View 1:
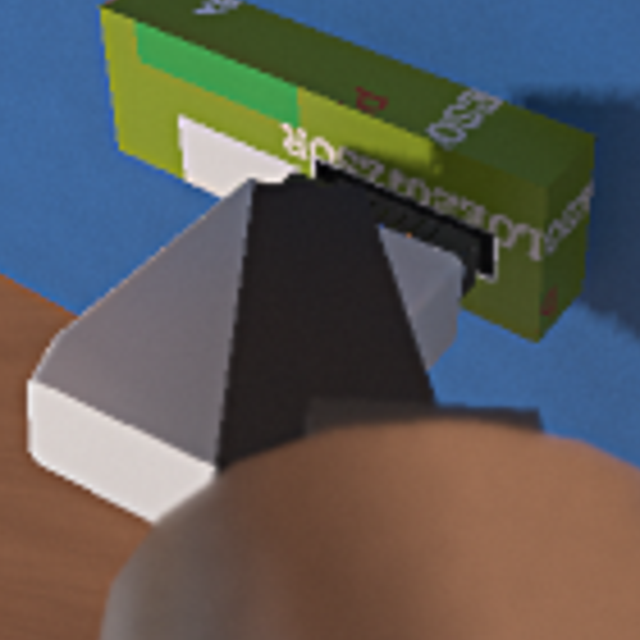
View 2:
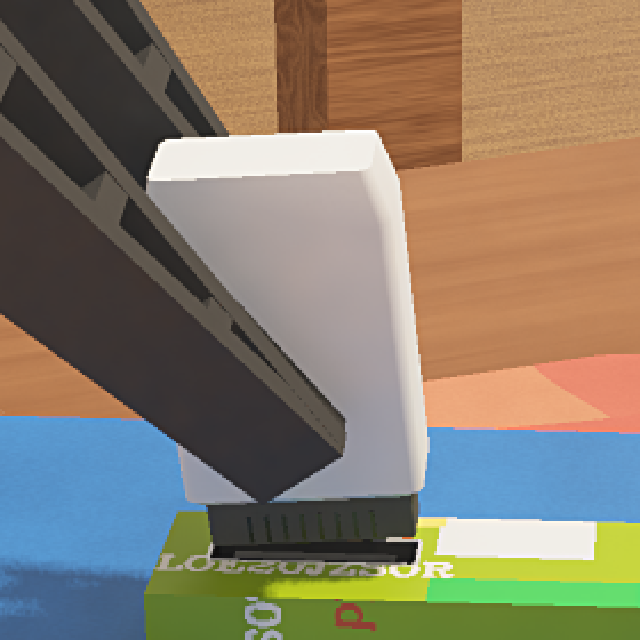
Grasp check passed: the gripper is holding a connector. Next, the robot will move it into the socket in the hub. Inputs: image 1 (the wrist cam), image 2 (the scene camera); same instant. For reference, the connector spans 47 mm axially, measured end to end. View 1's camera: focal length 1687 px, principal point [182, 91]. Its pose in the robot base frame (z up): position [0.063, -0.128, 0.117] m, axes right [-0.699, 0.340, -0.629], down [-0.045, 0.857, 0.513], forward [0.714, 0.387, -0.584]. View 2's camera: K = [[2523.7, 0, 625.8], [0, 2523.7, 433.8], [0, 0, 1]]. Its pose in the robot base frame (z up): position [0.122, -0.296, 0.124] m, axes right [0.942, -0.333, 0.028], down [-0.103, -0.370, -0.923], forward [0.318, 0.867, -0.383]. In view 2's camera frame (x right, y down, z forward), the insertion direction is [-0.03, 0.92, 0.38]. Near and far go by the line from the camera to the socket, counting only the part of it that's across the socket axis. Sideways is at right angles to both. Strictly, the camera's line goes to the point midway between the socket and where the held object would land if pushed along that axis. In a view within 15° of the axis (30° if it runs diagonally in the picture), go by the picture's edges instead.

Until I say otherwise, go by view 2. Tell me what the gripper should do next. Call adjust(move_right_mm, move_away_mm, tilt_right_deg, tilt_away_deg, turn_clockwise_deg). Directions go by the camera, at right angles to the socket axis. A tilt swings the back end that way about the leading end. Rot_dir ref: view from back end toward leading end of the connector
adjust(-0.3, 1.0, 6, 8, 0)
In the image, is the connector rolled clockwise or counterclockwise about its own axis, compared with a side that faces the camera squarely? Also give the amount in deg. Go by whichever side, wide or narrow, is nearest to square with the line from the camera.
Clockwise, 10°
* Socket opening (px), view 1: [401, 217]
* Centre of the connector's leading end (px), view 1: [382, 225]
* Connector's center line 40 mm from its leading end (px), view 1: [175, 424]
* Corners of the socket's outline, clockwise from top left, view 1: [314, 158], [494, 235], [493, 278], [316, 199]
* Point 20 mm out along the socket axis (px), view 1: [296, 323]
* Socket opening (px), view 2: [315, 550]
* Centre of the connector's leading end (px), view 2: [317, 528]
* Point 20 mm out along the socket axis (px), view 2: [311, 389]
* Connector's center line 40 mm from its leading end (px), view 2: [272, 217]
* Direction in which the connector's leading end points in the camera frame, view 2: [0.05, 0.85, 0.52]
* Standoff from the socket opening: 3.2 mm
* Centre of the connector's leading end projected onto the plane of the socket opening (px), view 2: [317, 553]
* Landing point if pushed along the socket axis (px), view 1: [398, 209]
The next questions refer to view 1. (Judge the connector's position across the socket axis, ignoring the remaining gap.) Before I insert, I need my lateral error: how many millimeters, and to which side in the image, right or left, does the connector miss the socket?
0.8 mm, left
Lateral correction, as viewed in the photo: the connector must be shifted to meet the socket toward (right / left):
Right
